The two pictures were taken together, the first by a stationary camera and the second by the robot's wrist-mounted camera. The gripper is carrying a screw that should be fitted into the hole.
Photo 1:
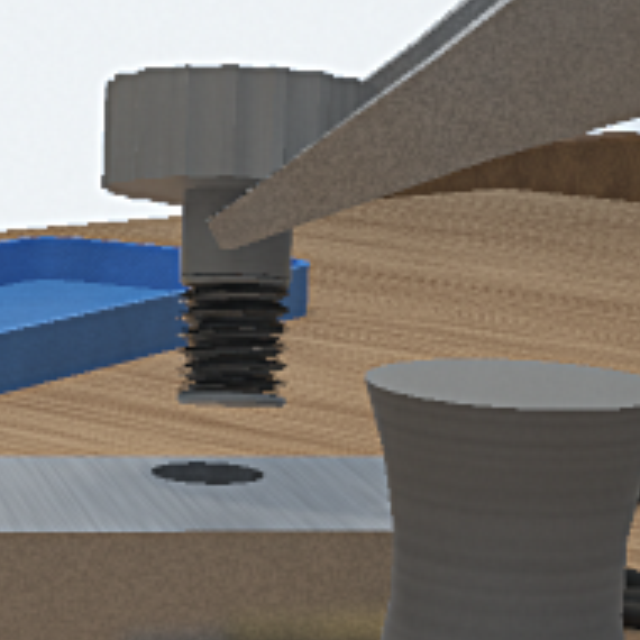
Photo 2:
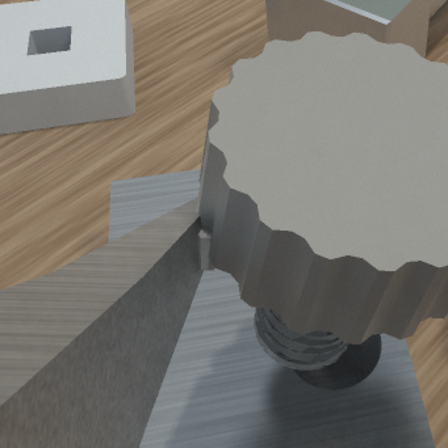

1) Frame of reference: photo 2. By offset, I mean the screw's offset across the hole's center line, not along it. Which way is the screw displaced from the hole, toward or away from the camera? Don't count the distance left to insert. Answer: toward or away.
toward

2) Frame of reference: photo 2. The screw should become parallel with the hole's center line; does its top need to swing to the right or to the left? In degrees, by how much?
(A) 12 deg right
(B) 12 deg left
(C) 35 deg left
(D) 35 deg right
B

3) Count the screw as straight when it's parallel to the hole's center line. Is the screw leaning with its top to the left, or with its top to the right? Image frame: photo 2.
Top to the right
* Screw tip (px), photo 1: (230, 404)
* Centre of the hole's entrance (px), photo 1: (207, 473)
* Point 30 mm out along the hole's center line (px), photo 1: (214, 305)
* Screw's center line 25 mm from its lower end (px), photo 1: (236, 261)
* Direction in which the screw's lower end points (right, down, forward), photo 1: [-0.04, 1.00, -0.01]
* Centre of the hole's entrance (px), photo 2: (334, 344)
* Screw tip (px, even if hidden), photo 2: (302, 325)
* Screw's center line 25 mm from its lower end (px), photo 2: (328, 251)
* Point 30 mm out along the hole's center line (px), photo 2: (333, 261)
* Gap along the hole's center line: 13.5 mm
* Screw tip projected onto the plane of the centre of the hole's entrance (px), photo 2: (304, 359)
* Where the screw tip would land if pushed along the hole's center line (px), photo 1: (227, 480)

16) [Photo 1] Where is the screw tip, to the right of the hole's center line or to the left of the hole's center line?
Right

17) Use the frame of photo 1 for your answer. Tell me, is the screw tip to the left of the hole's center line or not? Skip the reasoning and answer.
No

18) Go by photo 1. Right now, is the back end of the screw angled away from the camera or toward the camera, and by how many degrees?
Away from the camera, 12 degrees
